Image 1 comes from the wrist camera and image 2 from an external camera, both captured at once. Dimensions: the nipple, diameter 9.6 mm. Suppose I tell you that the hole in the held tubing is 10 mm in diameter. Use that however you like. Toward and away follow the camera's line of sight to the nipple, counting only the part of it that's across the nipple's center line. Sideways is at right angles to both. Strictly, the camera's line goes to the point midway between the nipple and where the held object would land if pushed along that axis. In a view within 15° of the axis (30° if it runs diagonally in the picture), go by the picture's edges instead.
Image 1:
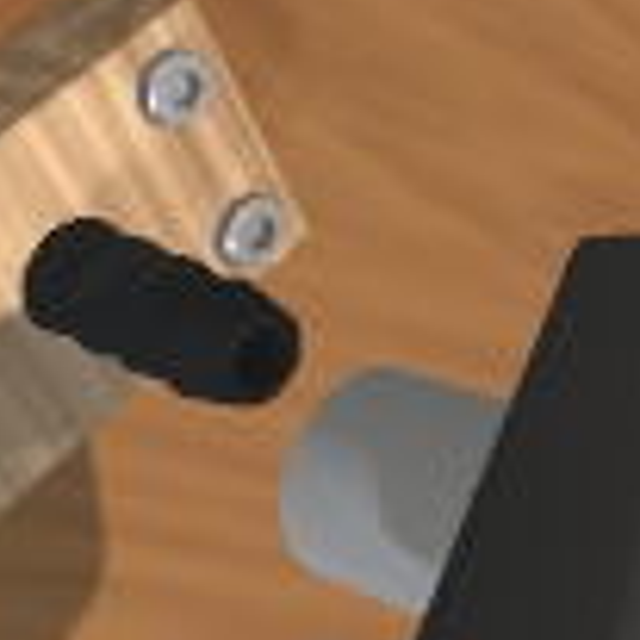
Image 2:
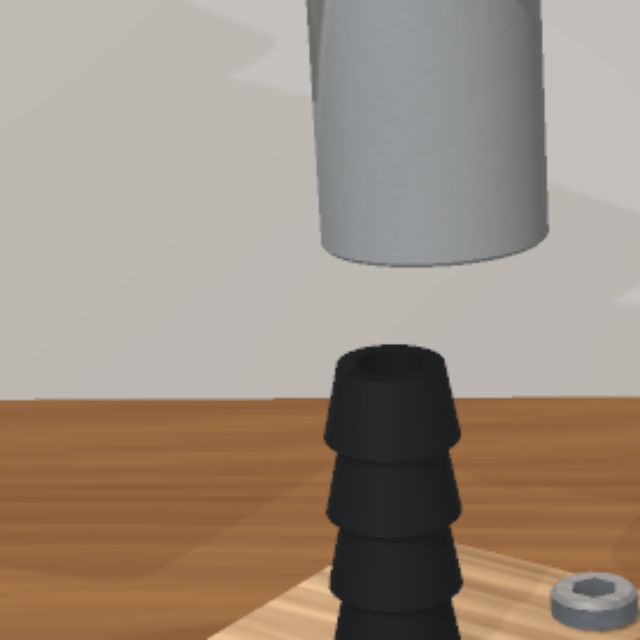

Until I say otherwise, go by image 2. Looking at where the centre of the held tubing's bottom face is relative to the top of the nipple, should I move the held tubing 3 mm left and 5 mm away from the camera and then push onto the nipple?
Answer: No. Tilt the held tubing's back end 4.8° toward the camera, pivoting on its leading end. Then make that move, and guide it straight on.
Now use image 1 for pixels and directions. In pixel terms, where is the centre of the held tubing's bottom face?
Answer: (362, 469)
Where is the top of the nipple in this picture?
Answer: (261, 358)
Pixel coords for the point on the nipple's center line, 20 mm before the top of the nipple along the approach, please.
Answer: (456, 445)
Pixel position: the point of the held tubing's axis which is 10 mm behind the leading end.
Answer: (463, 504)
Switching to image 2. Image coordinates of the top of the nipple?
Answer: (390, 363)
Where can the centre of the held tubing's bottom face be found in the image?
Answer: (434, 240)
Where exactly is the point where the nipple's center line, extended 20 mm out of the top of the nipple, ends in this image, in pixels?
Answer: (384, 77)
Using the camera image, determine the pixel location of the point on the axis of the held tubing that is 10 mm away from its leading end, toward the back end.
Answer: (427, 88)
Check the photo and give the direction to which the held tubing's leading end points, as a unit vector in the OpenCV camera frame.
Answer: [0.06, 0.93, 0.36]
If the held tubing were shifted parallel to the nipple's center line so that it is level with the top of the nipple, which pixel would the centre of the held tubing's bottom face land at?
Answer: (437, 385)
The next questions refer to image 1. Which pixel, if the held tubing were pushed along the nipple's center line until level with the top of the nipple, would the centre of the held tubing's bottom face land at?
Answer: (268, 424)
